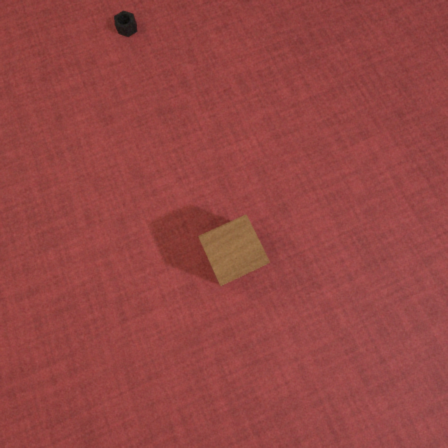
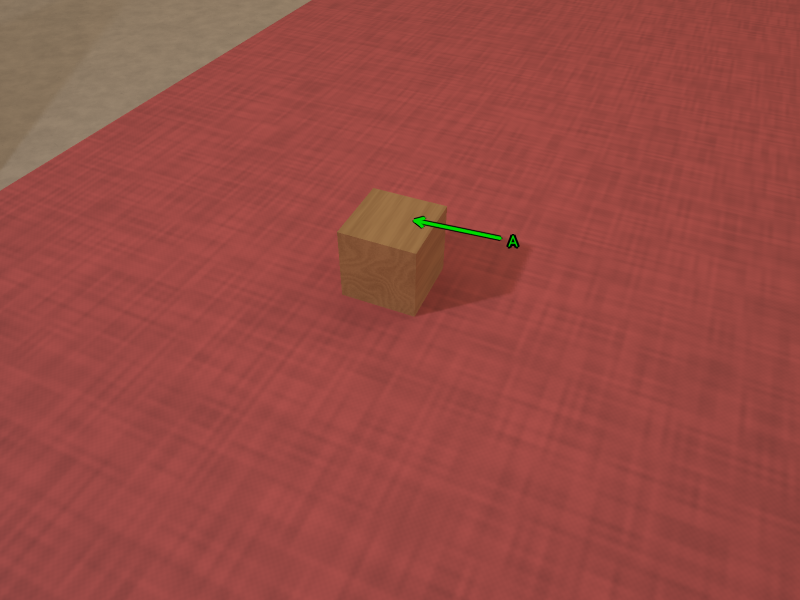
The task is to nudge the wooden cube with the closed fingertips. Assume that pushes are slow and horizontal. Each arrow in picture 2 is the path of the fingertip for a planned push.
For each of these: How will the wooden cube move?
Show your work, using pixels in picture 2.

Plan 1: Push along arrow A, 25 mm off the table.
Center of mass: (393, 251)
Path: (500, 238) to (415, 220)
Looking along the push, its line passes 9 mm right of the center of mass.
Pushing on the right turns it counterclockwise.
Answer: It slides, and turns counterclockwise by about 25° (seen from above).
